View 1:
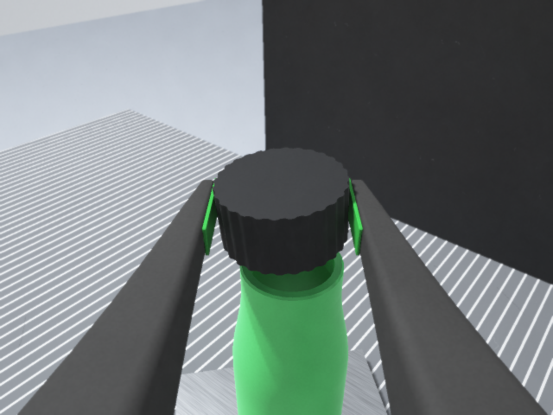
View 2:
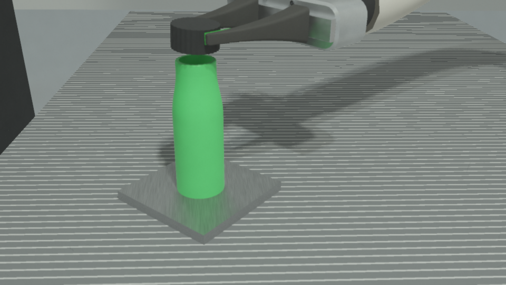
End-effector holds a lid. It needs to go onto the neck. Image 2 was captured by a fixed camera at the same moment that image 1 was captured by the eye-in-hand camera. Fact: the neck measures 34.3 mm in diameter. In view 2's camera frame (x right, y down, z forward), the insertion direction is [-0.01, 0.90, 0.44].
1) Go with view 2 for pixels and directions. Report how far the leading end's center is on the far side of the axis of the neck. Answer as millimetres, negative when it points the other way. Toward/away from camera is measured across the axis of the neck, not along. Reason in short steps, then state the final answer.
View 2: leading end at [195, 47], neck at [195, 59]
View 1: leading end at [284, 231], neck at [291, 261]
Let g be the gap along the axis, d the offset away from view 2's camera, and s the offset to the right in view 2
s ≈ 0.1 mm
In view 2 it looks 9.9 mm out along the axis: 0.96 g + 0.28 d = 9.9
In view 1 it looks -2.4 mm across the axis (right is positive): 0.83 d - 0.56 s = -2.4
Solving: g = 11.1 mm, d = -2.8 mm
=> -2.8

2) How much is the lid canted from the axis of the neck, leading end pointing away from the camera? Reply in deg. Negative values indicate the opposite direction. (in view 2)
2

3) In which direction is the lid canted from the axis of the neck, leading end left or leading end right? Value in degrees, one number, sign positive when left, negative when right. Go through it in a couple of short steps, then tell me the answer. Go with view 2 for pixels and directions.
Leading end at [195, 47]
10 mm back along its center line: [195, 35]
If it were straight, that would be at [194, 35]
The difference has a component of 0.7 px right
At about 1.25 px/mm, that's 0.7 / 1.25 = 0.6 mm
Its back end leans asin(0.6 / 10) = 3° that way, so its leading end points left
=> 3

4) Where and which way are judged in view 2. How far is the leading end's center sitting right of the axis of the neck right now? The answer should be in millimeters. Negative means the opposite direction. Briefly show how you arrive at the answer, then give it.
Leading end at [195, 47], neck at [195, 59]
Gap along the axis ≈ 11.1 mm
Pushed straight on, it lands at [195, 60]
Its miss has a component of 0.2 px right
Scale that way ≈ 1.22 px/mm
Offset = 0.2 / 1.22 = 0.2 mm
=> 0.2
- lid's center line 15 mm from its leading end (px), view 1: [281, 191]
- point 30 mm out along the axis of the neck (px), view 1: [292, 182]
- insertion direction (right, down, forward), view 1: [0.00, 0.83, 0.55]
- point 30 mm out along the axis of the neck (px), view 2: [194, 23]
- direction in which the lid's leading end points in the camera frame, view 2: [-0.07, 0.88, 0.47]
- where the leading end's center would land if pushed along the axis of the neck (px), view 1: [284, 258]

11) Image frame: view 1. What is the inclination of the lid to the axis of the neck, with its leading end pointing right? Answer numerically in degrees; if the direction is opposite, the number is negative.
4
